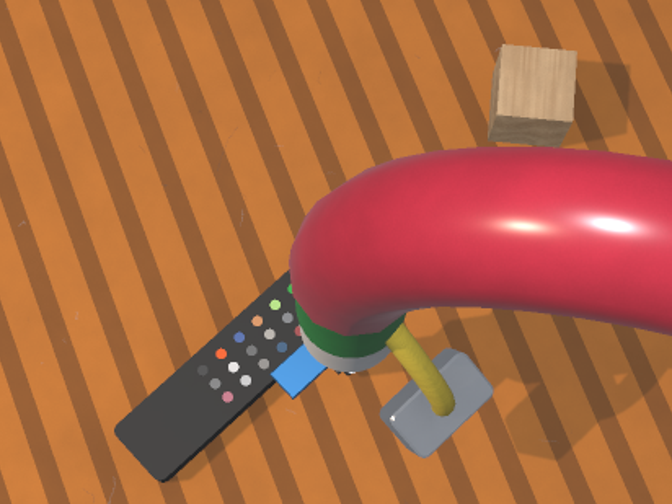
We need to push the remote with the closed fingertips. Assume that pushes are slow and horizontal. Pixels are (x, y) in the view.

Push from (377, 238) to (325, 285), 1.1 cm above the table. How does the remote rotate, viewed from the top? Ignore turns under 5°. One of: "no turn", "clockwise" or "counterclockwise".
no turn
